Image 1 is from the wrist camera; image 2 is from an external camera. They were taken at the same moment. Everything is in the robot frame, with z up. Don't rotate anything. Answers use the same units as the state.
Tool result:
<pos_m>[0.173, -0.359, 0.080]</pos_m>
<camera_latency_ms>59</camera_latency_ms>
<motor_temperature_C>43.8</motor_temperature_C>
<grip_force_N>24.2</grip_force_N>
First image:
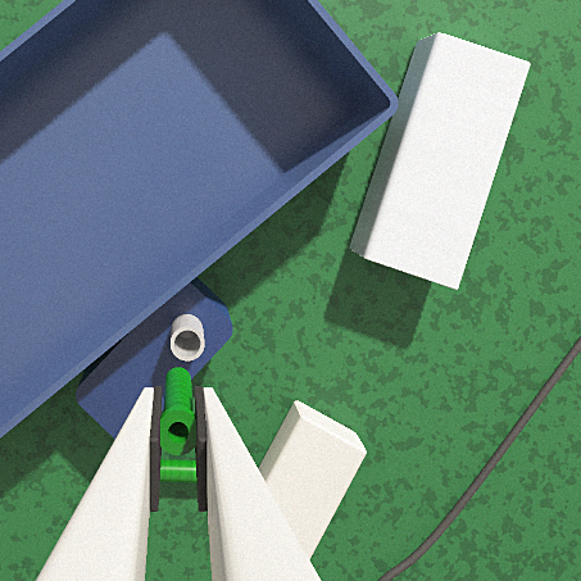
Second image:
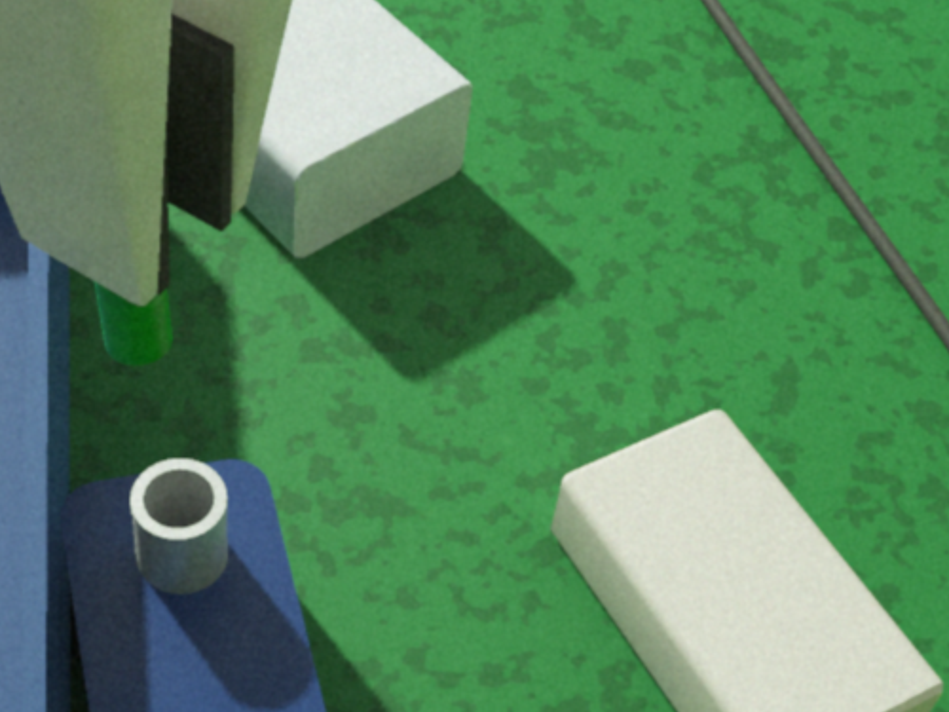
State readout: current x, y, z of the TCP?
[0.173, -0.359, 0.080]
